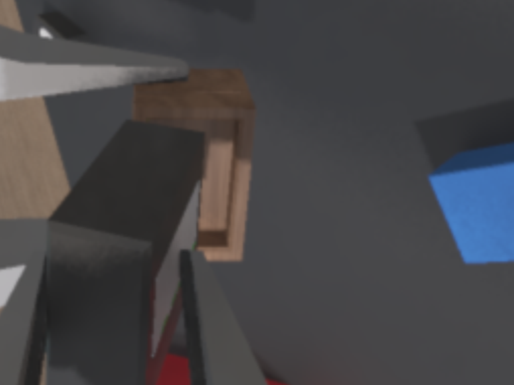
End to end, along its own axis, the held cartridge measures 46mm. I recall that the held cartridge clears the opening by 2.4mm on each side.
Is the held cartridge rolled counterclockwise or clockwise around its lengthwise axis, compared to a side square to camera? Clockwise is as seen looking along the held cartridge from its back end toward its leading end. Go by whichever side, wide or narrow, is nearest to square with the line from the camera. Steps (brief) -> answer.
Across its leading end, its midline runs from (130, 185) to (196, 198)
Square to the camera, that would run from (133, 174) to (193, 209)
So it's rolled about 22° counterclockwise
Answer: Counterclockwise
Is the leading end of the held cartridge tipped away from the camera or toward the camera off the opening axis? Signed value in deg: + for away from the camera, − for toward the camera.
8
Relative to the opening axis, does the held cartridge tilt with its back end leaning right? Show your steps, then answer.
Leading end at (163, 192)
30 mm back along its center line: (122, 270)
If it were straight, that would be at (171, 287)
The difference has a component of 46.4 px left
At about 5.12 px/mm, that's 46.4 / 5.12 = 9.1 mm
Its back end leans asin(9.1 / 30) = 18° that way, so its leading end points right
Answer: No
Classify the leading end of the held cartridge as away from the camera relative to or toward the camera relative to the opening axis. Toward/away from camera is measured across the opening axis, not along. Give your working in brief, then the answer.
Leading end at (163, 192), opening at (190, 187)
Gap along the axis ≈ 17.1 mm
Pushed straight in, it lands at (159, 152)
Its miss has a component of 39.1 px toward the camera
Scale that way ≈ 3.2 px/mm
Offset = 39.1 / 3.2 = 12.2 mm
Answer: Toward
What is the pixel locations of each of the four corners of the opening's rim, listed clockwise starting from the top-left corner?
(149, 121), (240, 122), (228, 249), (144, 249)
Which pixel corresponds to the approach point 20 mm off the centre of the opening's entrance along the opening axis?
(198, 238)
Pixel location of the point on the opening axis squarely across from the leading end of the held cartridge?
(197, 230)
